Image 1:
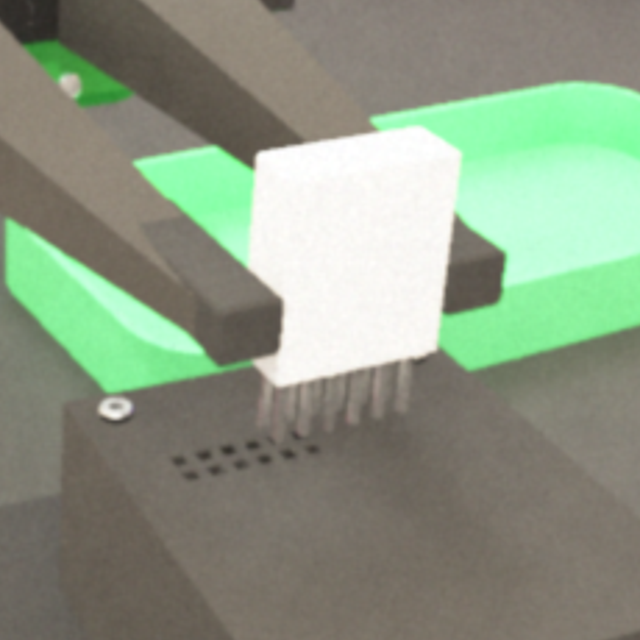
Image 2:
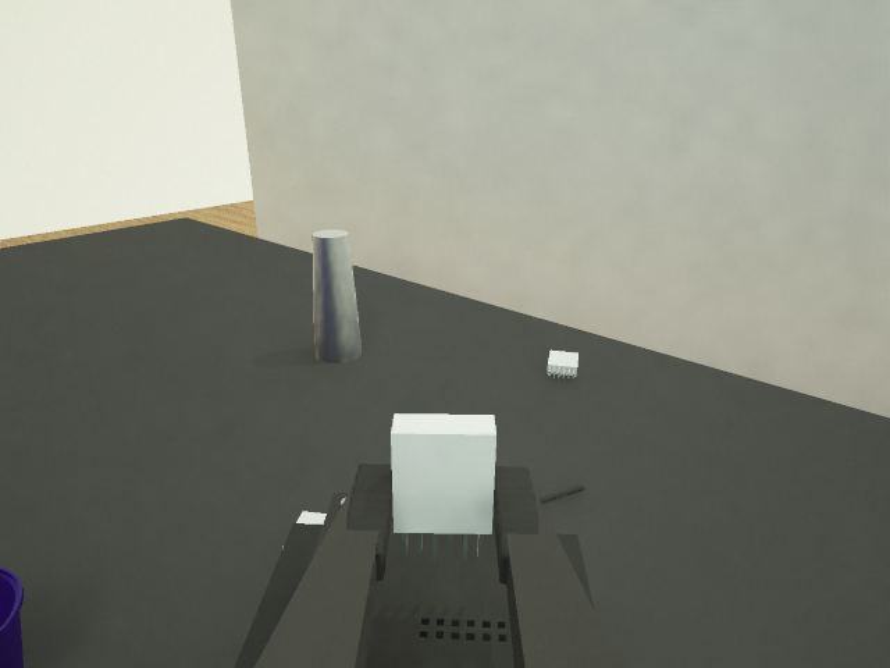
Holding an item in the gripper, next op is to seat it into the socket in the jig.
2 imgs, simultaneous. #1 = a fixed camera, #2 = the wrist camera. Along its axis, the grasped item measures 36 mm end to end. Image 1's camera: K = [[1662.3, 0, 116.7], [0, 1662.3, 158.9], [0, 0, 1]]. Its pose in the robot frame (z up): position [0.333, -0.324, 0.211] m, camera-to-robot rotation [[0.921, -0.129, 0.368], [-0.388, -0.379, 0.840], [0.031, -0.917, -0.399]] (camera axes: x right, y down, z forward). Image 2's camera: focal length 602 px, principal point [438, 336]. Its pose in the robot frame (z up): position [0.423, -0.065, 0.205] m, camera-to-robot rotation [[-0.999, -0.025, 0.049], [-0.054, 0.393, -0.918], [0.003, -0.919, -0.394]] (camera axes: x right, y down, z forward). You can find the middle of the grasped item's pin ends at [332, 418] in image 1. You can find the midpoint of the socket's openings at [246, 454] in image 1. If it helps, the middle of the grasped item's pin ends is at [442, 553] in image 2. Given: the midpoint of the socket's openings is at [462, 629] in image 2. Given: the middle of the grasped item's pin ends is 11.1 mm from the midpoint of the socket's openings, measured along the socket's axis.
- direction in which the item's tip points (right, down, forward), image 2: [0.00, 0.92, 0.38]

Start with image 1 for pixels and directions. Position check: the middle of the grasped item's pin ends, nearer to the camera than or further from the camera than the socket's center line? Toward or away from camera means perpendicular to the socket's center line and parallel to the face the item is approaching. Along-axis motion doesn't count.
nearer

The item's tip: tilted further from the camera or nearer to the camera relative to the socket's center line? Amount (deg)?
further, 1°
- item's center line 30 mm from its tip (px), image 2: [443, 445]
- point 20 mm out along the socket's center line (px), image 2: [464, 560]
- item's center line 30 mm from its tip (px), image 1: [355, 196]

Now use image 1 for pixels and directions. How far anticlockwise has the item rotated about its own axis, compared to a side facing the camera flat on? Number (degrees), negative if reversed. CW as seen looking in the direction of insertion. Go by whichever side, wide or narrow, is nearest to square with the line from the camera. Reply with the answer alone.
35
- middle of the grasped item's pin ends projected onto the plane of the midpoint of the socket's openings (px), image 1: [325, 493]
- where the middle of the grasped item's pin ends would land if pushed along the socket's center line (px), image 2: [442, 589]
